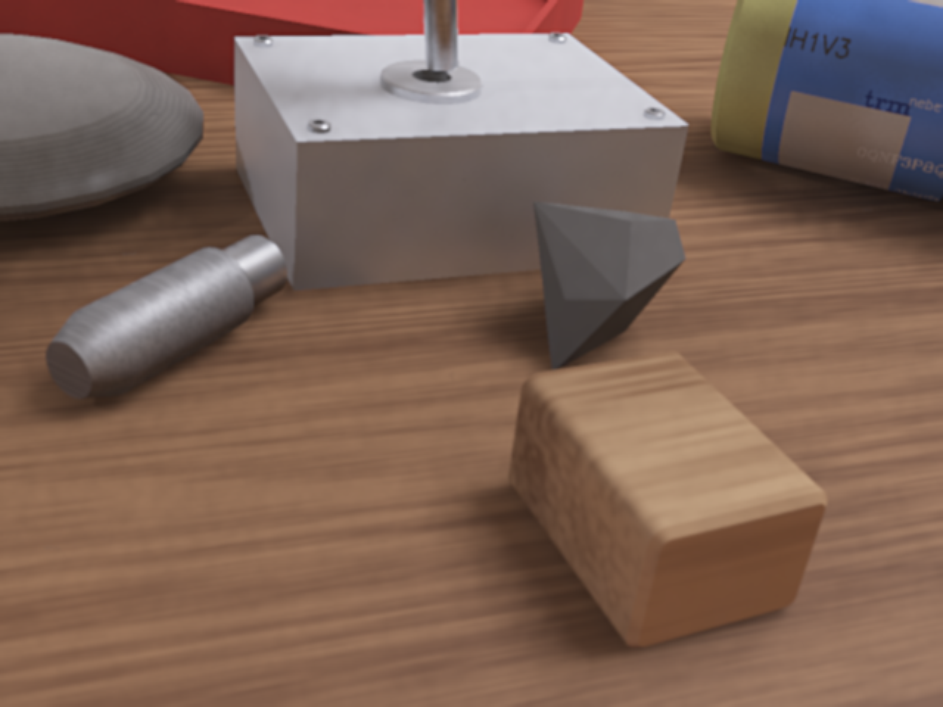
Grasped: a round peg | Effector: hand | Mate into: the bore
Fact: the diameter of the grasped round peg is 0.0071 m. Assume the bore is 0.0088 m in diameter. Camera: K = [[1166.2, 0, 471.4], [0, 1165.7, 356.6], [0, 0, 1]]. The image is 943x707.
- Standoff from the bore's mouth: 1.7 mm
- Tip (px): [442, 69]
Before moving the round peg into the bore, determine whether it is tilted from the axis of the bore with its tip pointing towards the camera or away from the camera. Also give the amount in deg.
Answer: 0°
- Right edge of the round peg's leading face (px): [455, 68]
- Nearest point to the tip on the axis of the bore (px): [432, 68]
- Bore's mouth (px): [431, 75]
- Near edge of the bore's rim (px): [431, 82]
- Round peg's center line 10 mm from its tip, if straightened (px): [446, 22]
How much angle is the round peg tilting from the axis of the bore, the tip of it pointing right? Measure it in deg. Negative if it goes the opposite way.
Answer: +7
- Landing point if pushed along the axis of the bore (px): [441, 76]
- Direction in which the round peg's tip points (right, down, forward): [0.02, 0.85, 0.53]
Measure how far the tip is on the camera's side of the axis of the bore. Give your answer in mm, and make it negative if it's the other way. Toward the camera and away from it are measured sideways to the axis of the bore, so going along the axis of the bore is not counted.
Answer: 0.0
